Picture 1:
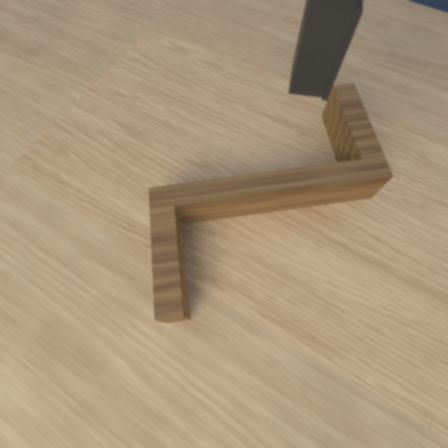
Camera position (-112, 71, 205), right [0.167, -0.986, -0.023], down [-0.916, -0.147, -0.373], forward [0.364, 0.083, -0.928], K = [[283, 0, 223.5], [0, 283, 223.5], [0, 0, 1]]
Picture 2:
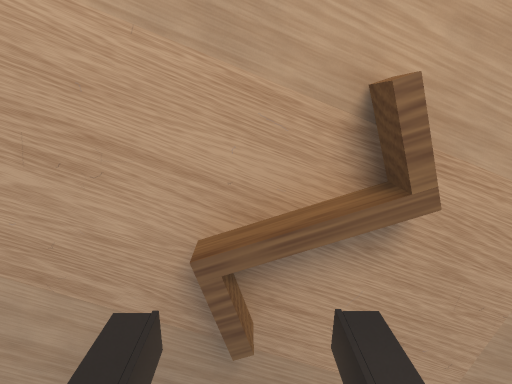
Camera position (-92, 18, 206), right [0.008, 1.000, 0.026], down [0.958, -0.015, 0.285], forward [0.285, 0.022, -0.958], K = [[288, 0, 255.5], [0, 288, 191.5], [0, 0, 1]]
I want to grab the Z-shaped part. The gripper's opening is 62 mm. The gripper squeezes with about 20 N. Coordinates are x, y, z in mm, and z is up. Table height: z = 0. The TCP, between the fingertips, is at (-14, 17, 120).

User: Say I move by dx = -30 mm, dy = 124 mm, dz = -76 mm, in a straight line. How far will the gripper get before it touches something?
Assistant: All the way

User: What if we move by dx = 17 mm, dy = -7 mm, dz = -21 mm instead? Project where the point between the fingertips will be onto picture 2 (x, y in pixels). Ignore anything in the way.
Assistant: (233, 326)

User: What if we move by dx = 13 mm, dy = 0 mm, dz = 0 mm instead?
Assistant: (248, 358)

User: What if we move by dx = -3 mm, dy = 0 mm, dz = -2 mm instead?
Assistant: (247, 317)

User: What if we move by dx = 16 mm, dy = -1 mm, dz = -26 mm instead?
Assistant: (245, 316)
